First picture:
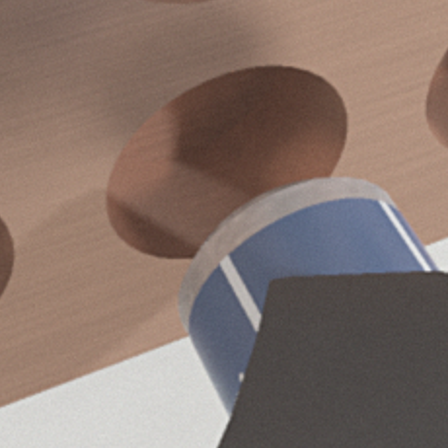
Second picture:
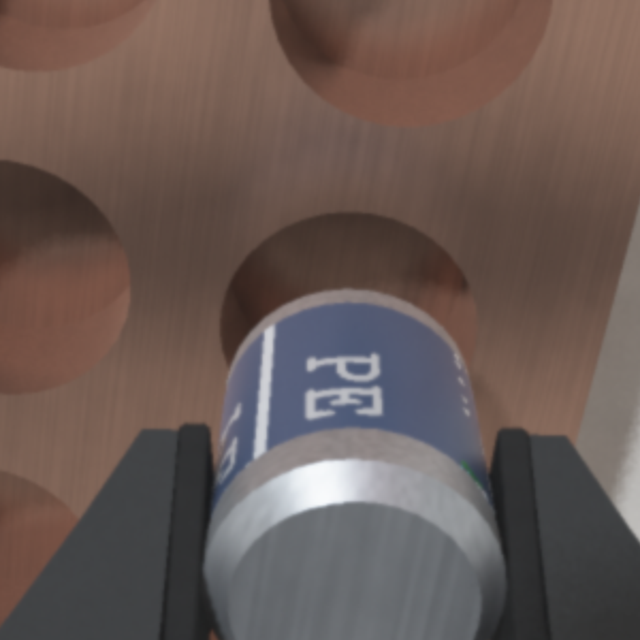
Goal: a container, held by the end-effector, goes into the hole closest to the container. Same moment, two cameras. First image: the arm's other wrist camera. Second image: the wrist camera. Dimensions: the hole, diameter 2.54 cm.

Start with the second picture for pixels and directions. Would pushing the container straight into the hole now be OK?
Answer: Yes. It's lined up and straight, so guide it straight in.
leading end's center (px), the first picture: (281, 250)
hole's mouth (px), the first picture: (231, 167)
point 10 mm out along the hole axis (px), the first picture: (274, 240)
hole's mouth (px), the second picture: (348, 330)
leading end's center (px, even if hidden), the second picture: (348, 388)
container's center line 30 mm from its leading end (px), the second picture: (354, 601)
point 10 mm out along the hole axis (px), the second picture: (349, 381)
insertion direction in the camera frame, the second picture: [0.01, -0.39, 0.92]
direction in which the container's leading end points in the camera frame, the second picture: [0.01, -0.39, 0.92]
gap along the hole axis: 11.4 mm
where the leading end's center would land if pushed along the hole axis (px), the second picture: (346, 329)
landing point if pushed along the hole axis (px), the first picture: (231, 165)
